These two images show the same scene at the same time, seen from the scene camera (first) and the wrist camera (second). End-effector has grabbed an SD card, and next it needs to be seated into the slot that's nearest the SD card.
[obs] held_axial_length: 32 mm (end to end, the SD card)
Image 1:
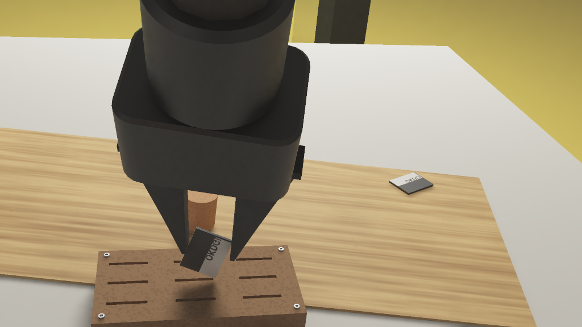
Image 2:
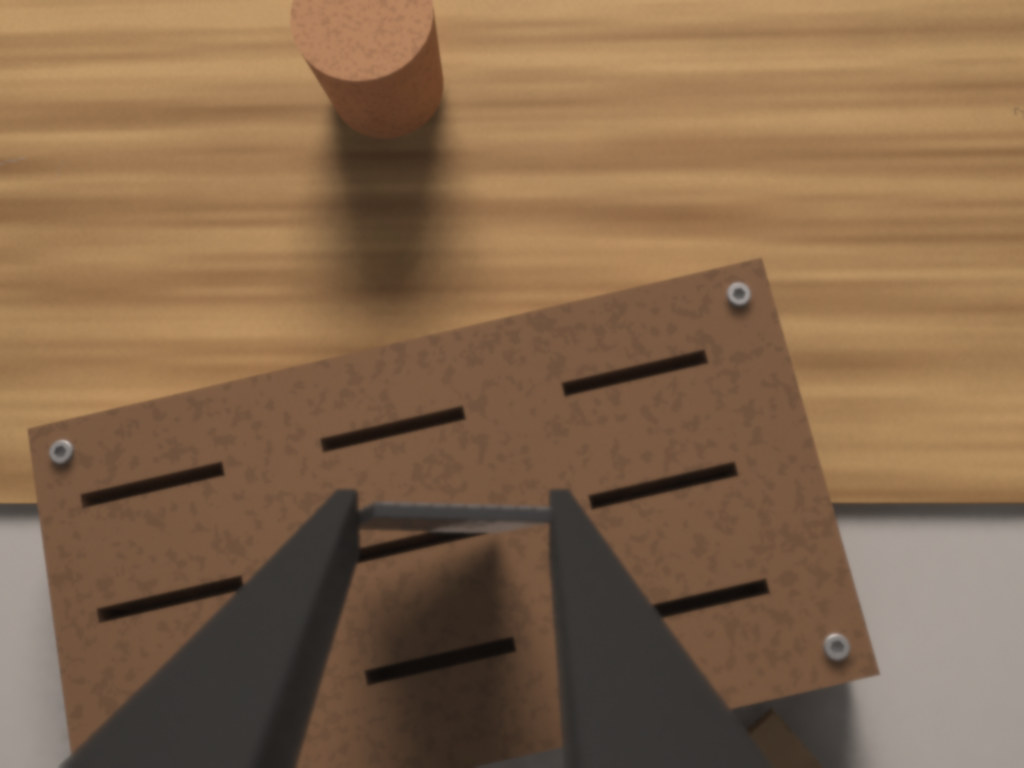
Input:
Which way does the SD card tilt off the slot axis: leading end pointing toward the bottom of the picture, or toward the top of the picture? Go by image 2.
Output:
up
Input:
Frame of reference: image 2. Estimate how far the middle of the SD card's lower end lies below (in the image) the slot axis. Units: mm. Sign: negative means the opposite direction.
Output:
-2
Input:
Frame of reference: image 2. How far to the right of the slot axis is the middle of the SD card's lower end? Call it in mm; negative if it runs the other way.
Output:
2
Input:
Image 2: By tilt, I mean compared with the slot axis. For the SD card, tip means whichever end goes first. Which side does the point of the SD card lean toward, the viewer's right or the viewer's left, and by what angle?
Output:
The viewer's left, 18°
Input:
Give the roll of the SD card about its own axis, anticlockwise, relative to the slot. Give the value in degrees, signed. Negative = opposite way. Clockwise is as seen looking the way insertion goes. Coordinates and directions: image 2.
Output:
-13
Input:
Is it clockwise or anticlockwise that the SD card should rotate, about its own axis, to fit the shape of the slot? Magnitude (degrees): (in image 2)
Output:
anticlockwise, 13 degrees
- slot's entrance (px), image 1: [194, 279]
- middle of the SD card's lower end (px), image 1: [197, 270]
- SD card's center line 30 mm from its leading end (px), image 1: [213, 236]
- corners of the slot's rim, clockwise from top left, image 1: [174, 279], [213, 277], [213, 280], [174, 281]
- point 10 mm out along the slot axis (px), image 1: [194, 267]
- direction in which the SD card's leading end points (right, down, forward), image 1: [-0.39, 0.78, 0.49]
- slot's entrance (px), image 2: [416, 542]
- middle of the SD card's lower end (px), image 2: [422, 524]
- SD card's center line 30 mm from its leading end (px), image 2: [462, 513]
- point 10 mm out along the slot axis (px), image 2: [406, 537]
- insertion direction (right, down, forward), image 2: [0.06, 0.21, 0.98]
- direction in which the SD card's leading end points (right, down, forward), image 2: [-0.25, 0.17, 0.95]
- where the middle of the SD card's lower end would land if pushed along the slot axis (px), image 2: [427, 527]
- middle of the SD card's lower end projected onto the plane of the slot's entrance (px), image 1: [197, 277]
